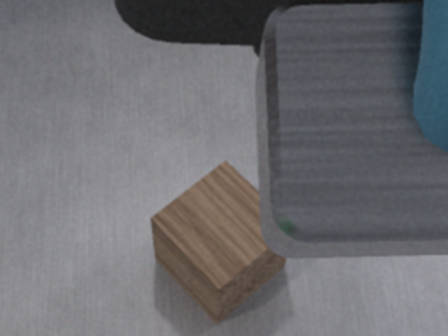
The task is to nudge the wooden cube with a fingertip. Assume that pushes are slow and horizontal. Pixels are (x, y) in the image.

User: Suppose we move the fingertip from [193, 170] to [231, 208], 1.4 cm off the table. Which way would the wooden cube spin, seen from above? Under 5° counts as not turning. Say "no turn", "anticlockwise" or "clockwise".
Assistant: clockwise
